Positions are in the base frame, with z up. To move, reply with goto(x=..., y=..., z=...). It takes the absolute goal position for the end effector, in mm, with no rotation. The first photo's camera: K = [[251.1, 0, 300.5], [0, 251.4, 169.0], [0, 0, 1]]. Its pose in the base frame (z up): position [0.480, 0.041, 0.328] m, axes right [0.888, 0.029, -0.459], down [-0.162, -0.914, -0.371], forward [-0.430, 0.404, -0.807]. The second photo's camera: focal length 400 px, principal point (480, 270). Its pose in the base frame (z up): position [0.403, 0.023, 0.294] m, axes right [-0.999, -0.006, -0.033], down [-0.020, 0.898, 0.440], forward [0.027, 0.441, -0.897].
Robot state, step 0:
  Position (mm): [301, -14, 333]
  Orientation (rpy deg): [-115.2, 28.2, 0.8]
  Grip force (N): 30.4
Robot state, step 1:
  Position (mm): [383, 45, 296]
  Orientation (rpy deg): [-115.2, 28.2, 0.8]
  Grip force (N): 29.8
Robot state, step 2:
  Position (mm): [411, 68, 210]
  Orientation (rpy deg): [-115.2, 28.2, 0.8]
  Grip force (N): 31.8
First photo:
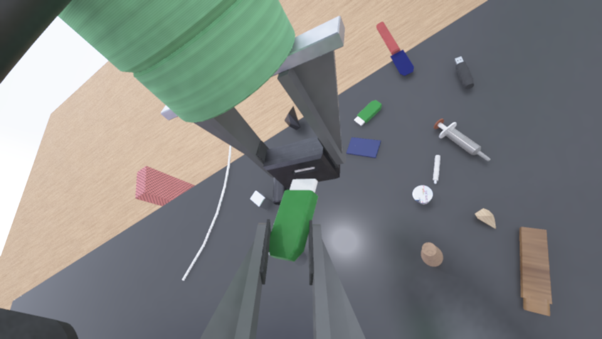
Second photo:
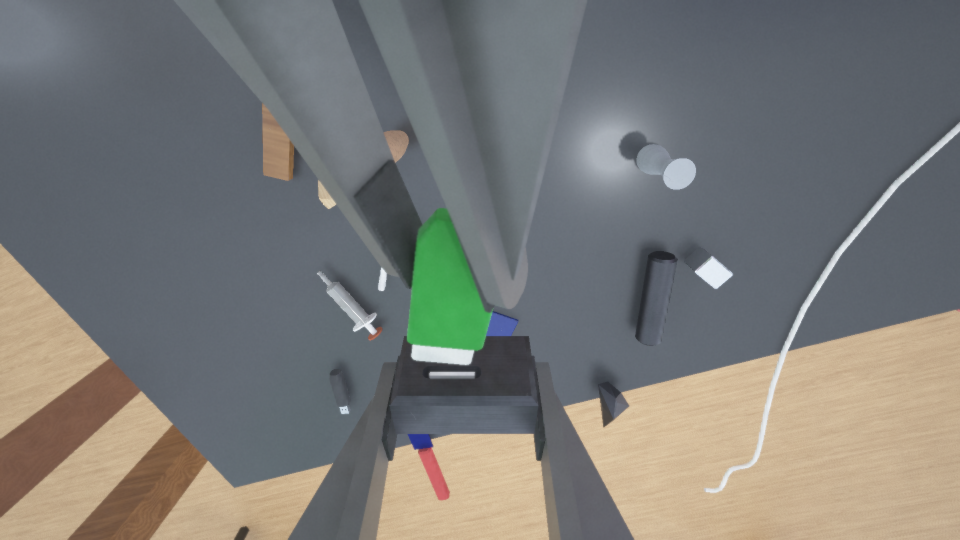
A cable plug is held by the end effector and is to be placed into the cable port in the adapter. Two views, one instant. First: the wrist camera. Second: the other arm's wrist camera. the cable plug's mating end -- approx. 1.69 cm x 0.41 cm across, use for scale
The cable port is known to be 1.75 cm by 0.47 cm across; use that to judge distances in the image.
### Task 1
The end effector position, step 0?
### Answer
[301, -14, 333]
